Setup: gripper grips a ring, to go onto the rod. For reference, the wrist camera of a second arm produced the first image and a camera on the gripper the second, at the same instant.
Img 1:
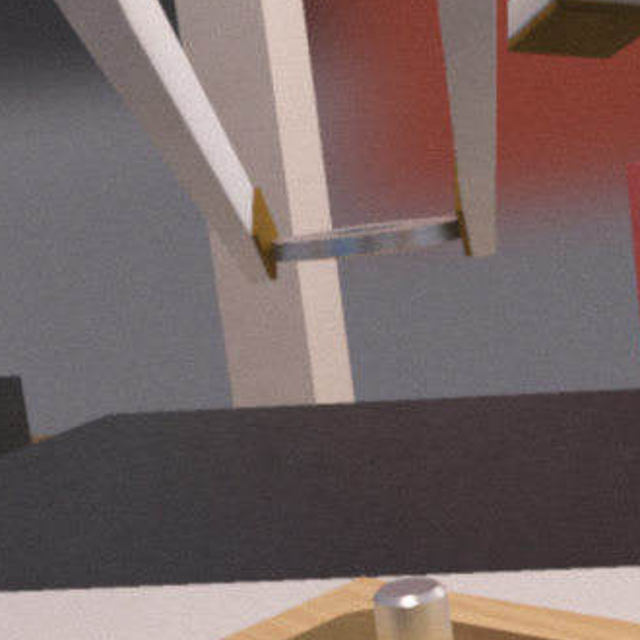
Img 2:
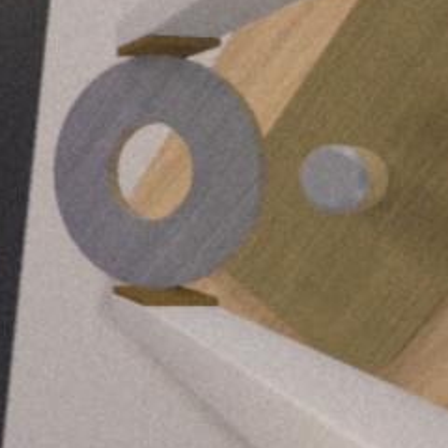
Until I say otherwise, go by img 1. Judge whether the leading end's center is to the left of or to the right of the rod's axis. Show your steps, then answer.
Leading end at [369, 248], rod at [408, 587]
Gap along the axis ≈ 77.5 mm
Pushed straight on, it lands at [411, 581]
Its miss has a component of 3.3 px to the right
Scale that way ≈ 4.35 px/mm
Offset = 3.3 / 4.35 = 0.8 mm
Answer: Right
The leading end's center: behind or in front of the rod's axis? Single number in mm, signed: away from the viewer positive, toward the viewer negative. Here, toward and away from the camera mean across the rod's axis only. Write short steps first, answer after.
Img 1: leading end at [369, 248], rod at [408, 587]
Img 2: leading end at [159, 171], rod at [330, 178]
Let g be the gap along the axis, d the offset away from img 1's camera, and s the offset to the right in img 1
s ≈ 0.8 mm
In img 1 it looks 75.0 mm out along the axis: 0.95 g + 0.31 d = 75.0
In img 2 it looks 29.8 mm out along the axis: 0.33 g + 0.93 d + 0.17 s = 29.8
Solving: g = 77.5 mm, d = 4.4 mm
Answer: 4.4
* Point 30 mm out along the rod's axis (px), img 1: [392, 459]
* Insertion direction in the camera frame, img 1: [0.13, 0.98, 0.17]
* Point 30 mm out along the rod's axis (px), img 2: [282, 176]
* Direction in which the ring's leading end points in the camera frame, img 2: [0.64, 0.04, 0.77]
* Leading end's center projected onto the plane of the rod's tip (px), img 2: [313, 177]
